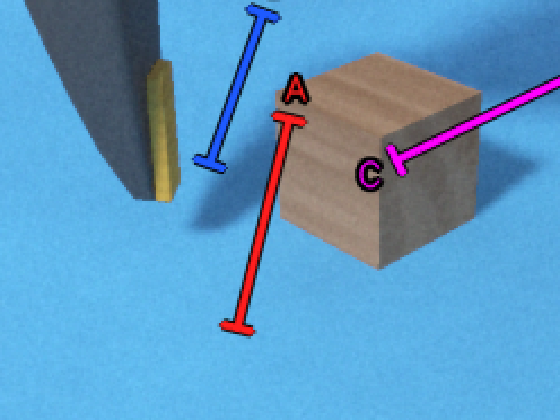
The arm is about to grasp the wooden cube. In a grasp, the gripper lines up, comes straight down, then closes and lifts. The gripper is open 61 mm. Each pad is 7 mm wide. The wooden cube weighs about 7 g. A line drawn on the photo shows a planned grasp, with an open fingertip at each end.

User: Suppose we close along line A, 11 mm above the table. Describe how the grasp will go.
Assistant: A finger catches its edge, and pushes it aside.
